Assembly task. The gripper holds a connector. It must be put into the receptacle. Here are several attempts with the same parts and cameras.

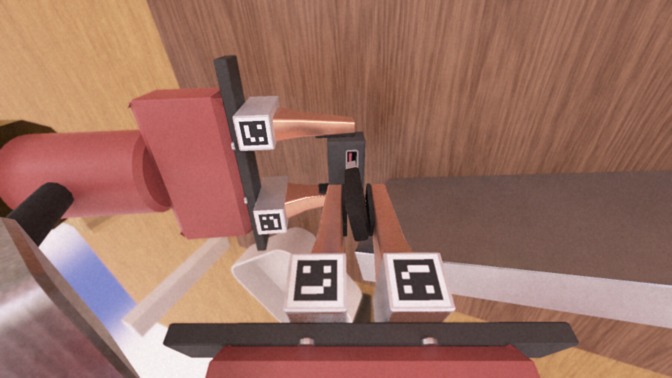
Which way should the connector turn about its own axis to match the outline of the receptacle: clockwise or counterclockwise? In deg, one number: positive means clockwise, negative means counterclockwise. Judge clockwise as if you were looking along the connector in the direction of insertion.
+12
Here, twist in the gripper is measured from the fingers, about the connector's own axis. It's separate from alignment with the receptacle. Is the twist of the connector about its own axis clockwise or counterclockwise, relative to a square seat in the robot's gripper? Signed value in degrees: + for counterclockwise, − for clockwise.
+12
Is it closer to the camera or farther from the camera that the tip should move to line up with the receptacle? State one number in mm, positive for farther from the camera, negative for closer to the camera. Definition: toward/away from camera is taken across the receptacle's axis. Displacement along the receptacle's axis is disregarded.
-2

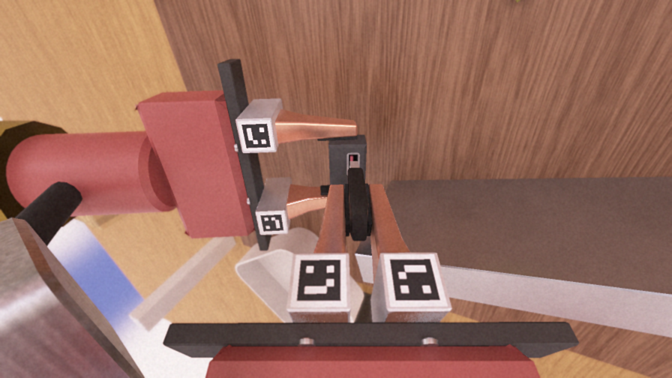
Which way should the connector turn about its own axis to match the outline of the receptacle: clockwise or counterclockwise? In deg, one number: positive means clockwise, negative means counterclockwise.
0
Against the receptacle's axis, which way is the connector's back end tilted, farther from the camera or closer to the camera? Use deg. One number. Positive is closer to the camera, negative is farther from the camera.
0
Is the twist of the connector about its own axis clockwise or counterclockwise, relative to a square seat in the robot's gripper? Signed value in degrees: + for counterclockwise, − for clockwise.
0
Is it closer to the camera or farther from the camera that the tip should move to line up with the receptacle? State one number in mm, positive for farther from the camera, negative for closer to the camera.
0

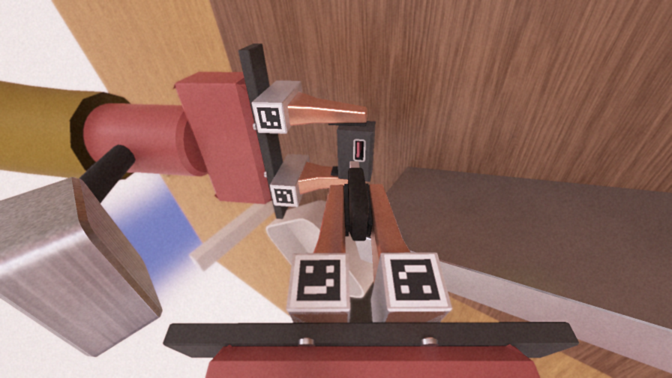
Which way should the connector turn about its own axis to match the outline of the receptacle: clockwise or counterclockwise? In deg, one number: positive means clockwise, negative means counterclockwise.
-1
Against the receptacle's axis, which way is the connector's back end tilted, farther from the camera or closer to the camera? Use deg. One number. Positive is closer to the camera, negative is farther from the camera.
+8
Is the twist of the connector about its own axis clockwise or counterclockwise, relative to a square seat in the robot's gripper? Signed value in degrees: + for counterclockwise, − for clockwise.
-1
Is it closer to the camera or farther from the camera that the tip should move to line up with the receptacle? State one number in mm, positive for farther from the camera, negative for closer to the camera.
-2

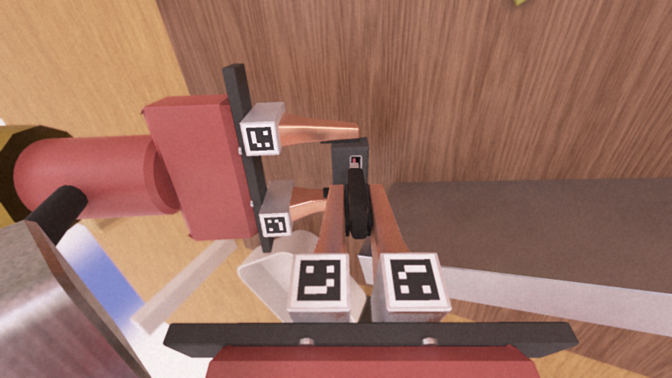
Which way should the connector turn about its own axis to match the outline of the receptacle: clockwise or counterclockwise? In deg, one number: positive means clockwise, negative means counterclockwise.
0
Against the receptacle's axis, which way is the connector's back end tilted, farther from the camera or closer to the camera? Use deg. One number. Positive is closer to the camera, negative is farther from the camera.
+2
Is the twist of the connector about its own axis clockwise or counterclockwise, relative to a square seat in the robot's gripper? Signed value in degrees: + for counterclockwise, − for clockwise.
0
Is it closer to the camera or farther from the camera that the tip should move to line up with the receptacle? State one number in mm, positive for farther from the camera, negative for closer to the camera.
+1

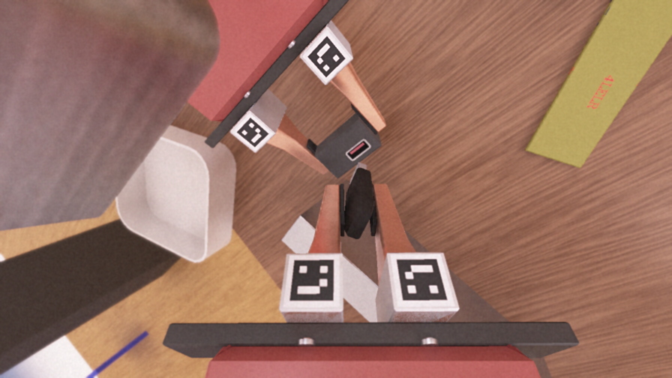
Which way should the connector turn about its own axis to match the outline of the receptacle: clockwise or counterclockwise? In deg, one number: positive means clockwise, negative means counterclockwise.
+28
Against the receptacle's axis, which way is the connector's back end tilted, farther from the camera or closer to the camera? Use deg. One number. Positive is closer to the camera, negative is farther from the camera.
+5
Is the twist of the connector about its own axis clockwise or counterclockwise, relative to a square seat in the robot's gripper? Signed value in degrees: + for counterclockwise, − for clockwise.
-21
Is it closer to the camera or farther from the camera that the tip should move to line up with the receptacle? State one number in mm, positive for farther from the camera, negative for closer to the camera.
-5

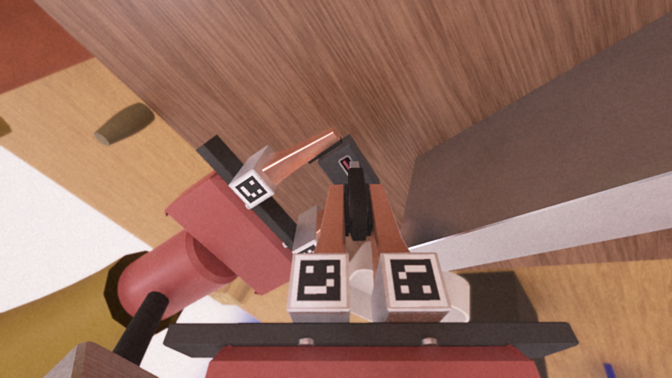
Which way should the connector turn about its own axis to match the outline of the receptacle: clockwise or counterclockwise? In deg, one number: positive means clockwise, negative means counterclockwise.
-32
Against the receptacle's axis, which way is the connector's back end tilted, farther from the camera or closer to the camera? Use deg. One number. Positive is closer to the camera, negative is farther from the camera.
-2
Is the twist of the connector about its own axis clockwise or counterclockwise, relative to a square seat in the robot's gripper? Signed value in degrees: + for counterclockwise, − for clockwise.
0
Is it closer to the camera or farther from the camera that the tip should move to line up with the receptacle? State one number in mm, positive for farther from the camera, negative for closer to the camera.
-1

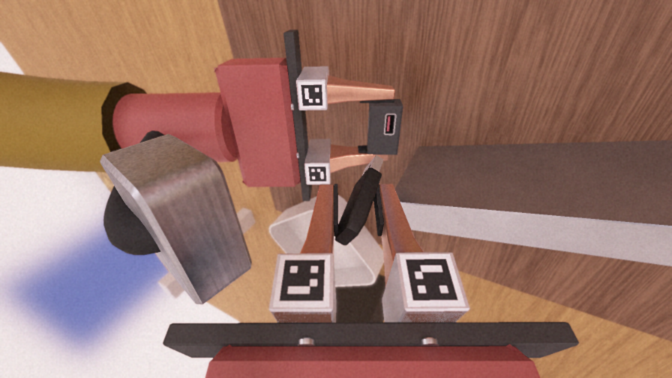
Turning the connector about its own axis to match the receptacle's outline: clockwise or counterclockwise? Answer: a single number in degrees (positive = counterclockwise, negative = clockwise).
+28
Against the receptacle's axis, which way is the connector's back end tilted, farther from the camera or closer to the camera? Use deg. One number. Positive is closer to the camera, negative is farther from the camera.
-8
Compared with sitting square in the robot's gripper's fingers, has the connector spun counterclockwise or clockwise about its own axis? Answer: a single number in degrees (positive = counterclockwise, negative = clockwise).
-25
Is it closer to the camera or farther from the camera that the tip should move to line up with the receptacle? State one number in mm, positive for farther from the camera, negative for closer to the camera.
-1

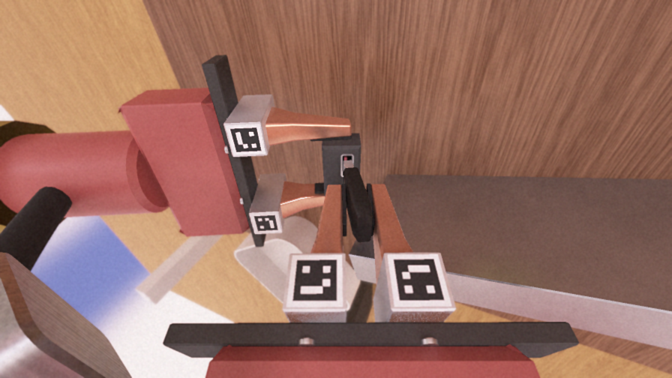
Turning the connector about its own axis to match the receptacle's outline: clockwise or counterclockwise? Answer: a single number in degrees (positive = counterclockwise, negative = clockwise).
0
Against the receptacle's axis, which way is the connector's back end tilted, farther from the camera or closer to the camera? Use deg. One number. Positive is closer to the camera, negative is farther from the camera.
+3
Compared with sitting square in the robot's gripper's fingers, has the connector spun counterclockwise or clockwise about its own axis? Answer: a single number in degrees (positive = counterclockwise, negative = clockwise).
0
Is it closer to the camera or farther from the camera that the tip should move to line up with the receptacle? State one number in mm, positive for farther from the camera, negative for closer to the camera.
0
